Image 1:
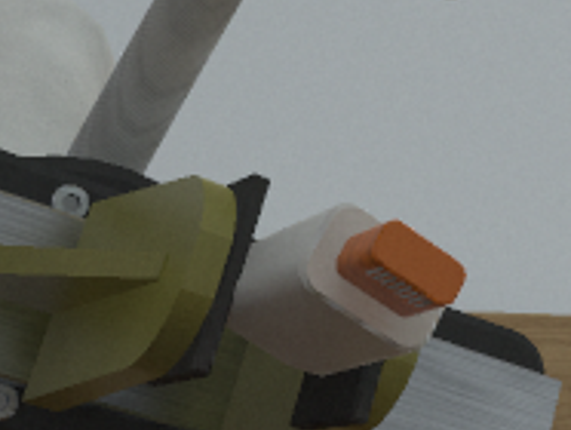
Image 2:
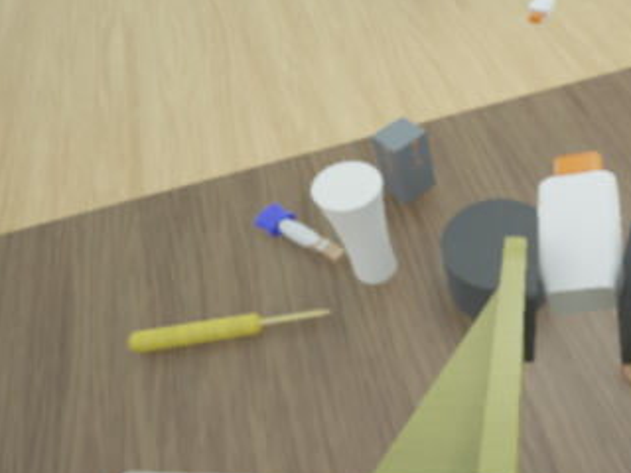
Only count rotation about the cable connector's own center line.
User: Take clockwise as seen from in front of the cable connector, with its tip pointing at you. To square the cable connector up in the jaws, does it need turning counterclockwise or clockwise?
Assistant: Counterclockwise
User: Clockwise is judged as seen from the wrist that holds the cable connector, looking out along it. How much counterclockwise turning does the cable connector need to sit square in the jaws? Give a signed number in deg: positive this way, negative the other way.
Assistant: -14.3
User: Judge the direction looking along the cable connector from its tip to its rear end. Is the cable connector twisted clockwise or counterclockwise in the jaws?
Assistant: Clockwise
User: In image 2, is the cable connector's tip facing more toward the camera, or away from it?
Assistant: Away
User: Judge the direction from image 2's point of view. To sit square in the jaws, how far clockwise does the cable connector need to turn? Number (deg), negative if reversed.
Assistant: 14.3
